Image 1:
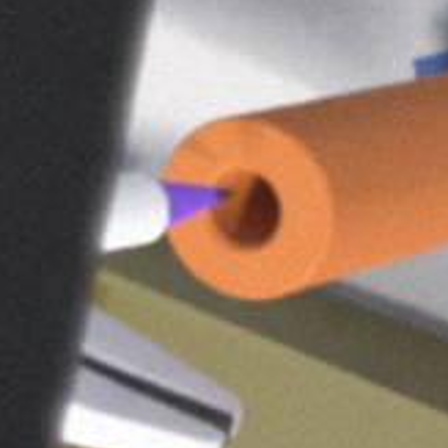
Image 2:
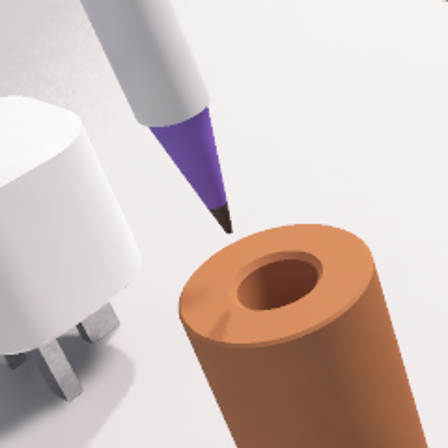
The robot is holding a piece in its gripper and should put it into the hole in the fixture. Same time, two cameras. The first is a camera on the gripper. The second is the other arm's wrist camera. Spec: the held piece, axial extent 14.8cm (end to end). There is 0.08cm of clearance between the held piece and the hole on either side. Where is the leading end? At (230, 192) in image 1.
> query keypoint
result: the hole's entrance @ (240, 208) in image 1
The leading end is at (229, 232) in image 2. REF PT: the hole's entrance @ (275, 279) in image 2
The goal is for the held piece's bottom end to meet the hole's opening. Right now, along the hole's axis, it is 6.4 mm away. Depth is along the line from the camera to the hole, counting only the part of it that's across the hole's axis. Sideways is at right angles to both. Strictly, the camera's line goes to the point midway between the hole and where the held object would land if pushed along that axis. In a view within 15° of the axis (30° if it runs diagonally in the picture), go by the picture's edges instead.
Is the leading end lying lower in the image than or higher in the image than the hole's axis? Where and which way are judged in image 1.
higher

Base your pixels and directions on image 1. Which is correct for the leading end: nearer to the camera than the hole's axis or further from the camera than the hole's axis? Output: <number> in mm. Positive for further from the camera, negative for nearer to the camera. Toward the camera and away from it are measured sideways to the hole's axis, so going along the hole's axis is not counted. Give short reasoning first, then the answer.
Image 1: leading end at (230, 192), hole at (240, 208)
Image 2: leading end at (229, 232), hole at (275, 279)
Let g be the gap along the axis, d the offset away from image 1's camera, and s the offset downward in image 1
s ≈ -2.2 mm
In image 1 it looks 0.5 mm out along the axis: 0.57 g + 0.82 d + 0.01 s = 0.5
In image 2 it looks 7.1 mm out along the axis: 0.82 g - 0.55 d + 0.15 s = 7.1
Solving: g = 6.5 mm, d = -3.9 mm
So: -3.9

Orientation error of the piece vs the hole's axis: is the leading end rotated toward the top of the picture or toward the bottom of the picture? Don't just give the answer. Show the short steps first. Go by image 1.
Leading end at (230, 192)
10 mm back along its center line: (178, 200)
If it were straight, that would be at (179, 204)
The difference has a component of 3.6 px toward the top of the picture
At about 8.36 px/mm, that's 3.6 / 8.36 = 0.4 mm
Its rear end leans asin(0.4 / 10) = 2° that way, so its leading end points toward the bottom of the picture
So: down
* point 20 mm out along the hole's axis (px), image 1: (139, 233)
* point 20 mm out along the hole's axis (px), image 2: (224, 138)
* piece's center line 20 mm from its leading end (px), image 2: (165, 86)
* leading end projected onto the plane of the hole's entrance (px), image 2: (245, 274)
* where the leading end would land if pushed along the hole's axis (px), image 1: (262, 184)

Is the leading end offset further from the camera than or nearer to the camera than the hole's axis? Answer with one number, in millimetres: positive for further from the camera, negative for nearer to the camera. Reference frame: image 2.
3.2

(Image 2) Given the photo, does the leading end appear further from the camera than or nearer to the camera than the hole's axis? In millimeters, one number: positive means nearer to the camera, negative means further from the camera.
-3.2

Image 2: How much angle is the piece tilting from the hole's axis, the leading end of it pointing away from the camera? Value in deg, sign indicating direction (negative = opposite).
1
